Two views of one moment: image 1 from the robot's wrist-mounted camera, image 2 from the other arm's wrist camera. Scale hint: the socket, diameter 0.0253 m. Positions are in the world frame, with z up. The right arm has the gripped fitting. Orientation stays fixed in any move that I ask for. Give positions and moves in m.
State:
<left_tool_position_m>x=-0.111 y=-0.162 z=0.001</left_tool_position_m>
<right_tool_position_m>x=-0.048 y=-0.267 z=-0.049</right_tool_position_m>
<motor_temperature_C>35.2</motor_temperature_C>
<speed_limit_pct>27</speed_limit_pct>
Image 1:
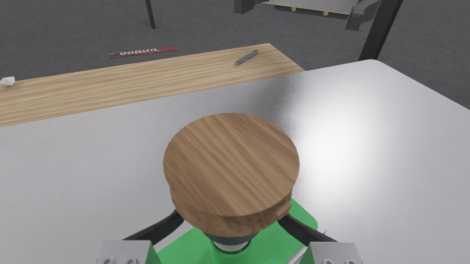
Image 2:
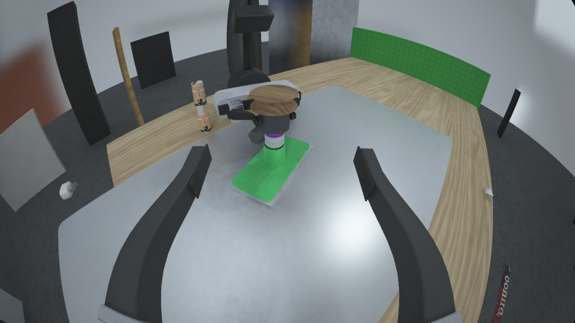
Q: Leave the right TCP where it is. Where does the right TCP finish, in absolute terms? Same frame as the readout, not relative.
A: x=-0.048 y=-0.267 z=-0.049
